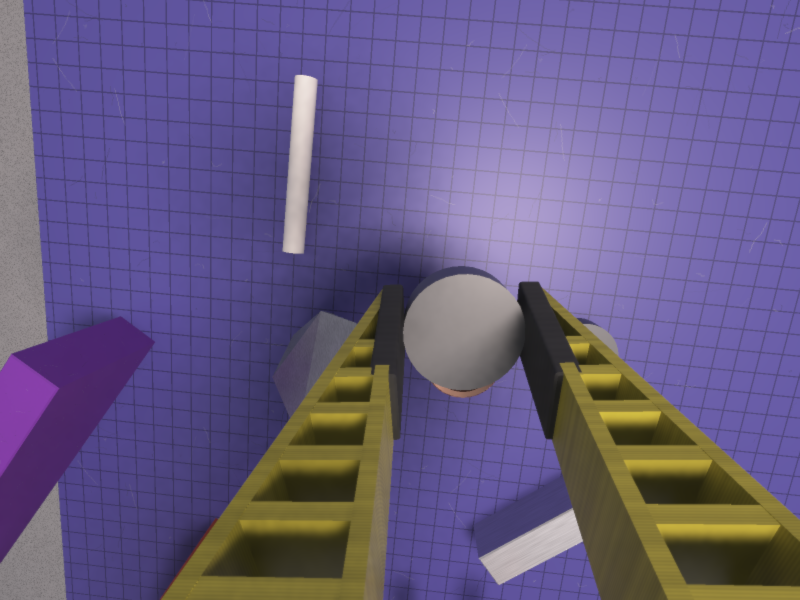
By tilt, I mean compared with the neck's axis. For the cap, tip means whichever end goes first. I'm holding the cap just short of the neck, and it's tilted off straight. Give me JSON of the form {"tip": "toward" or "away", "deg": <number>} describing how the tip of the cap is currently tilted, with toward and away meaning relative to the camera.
{"tip": "toward", "deg": 3}
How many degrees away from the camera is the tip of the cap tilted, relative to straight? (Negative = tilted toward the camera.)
-3°
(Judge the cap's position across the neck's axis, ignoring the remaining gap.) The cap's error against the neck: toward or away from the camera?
Toward
